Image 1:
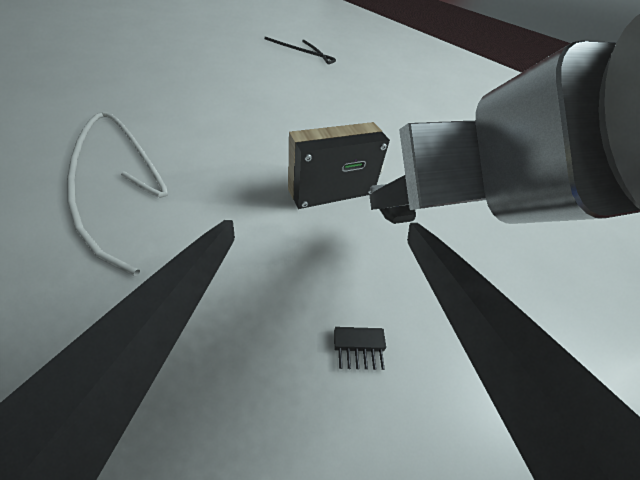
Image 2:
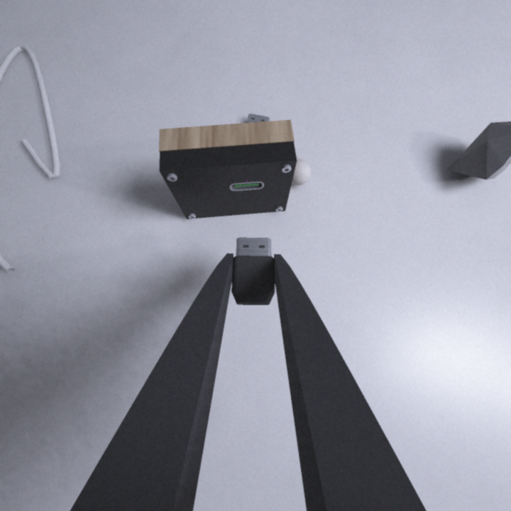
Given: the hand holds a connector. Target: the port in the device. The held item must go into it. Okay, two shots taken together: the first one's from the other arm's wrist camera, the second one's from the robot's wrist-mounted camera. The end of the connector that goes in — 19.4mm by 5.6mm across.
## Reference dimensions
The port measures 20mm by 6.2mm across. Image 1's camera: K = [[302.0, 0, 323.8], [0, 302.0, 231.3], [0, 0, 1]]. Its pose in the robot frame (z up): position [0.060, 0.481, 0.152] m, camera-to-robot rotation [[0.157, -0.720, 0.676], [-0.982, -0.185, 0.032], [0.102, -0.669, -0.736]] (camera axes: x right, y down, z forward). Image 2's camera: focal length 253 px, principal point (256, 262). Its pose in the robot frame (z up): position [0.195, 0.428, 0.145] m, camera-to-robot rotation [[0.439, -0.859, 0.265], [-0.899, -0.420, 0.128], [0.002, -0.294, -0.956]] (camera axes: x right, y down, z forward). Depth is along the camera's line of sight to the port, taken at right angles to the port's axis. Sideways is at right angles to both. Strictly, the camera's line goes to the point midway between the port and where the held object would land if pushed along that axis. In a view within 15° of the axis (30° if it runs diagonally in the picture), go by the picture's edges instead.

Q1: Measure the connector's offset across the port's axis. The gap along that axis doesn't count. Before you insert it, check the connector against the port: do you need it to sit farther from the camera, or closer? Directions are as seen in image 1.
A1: Farther
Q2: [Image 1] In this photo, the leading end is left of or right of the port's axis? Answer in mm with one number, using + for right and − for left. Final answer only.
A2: 7.0
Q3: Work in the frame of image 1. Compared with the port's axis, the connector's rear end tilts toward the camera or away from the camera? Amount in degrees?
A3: Toward, 7°
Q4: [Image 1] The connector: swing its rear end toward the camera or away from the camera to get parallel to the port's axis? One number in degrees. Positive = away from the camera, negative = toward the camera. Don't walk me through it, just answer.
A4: 7
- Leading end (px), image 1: (381, 187)
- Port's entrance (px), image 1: (354, 166)
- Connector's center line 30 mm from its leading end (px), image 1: (400, 213)
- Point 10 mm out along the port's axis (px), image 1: (359, 173)
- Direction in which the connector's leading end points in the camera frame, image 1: [-0.29, -0.68, 0.67]
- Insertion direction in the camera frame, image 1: [-0.38, -0.71, 0.59]
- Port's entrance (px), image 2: (246, 186)
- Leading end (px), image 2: (253, 239)
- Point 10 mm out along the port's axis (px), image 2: (248, 200)
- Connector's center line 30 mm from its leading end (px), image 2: (253, 292)
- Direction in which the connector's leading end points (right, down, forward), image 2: [0.01, -0.93, 0.36]
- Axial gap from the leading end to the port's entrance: 41.3 mm
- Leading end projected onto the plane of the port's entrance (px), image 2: (247, 176)
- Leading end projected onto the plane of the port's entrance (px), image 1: (357, 156)
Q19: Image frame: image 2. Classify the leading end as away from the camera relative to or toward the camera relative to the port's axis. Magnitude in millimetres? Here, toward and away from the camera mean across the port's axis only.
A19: Toward, 9.8 mm
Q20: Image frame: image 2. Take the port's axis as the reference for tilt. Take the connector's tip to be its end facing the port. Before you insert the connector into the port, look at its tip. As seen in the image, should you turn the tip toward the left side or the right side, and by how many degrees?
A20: The left side, 6 degrees
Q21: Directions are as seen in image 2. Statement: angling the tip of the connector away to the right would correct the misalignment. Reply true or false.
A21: false
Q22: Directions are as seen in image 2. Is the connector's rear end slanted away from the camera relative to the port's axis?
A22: No
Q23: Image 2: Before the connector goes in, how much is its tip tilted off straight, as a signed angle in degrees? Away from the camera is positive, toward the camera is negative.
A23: +4°
